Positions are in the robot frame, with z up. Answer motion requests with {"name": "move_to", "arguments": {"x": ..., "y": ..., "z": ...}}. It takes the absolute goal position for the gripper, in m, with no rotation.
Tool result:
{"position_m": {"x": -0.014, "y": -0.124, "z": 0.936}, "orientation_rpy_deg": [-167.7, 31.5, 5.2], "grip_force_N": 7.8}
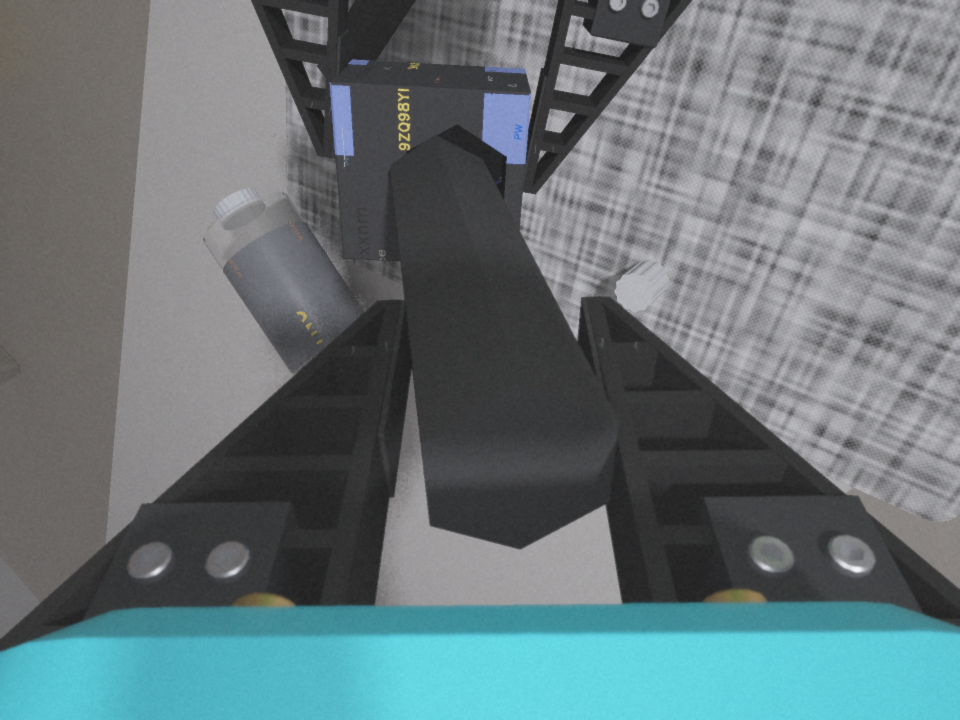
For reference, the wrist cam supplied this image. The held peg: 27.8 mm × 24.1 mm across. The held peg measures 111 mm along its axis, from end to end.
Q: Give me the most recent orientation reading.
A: [-167.7, 31.5, 5.2]

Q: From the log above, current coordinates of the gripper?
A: {"x": -0.014, "y": -0.124, "z": 0.936}
